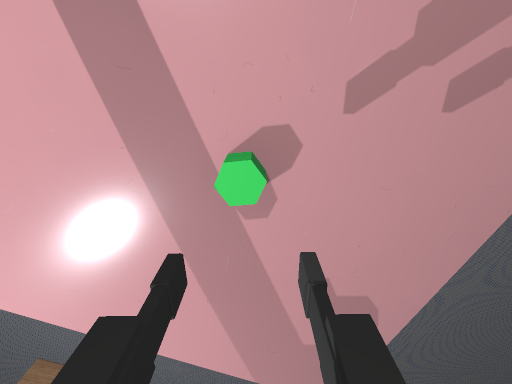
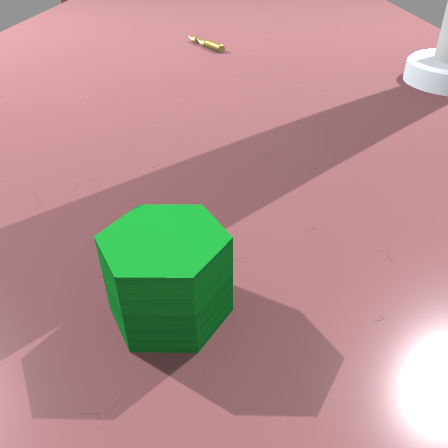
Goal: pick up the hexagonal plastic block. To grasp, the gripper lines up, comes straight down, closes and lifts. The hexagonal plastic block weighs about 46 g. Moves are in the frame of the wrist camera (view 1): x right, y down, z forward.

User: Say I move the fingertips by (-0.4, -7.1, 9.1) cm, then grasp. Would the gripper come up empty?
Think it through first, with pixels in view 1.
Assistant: Open fingertips: (209, 165) and (277, 164)
Their height above the table: 0.8 cm
Way in: clear.
The fingers overlap it by 2.7 cm from their tips.
Width at the pads: 4.5 cm
Once gripped, the pads press on it about 10° from head-on.
Weight: about 46 g
Center of mass: (241, 177), 1.1 cm horizontally from the middle of where it's gripped
The pads can hold that.
Answer: No
